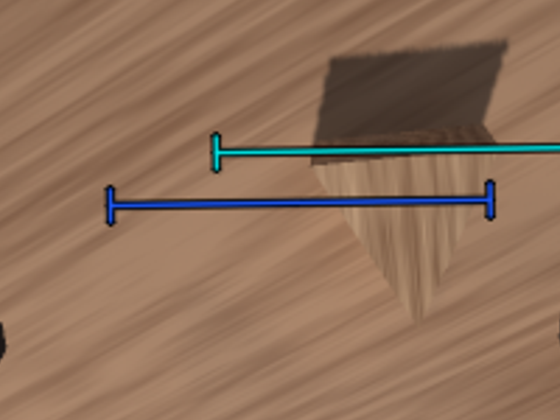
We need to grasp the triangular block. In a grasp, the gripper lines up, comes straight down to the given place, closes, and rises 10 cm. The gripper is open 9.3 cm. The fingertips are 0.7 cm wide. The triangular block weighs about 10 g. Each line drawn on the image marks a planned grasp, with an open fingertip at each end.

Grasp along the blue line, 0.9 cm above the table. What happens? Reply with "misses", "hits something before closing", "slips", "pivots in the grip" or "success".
success
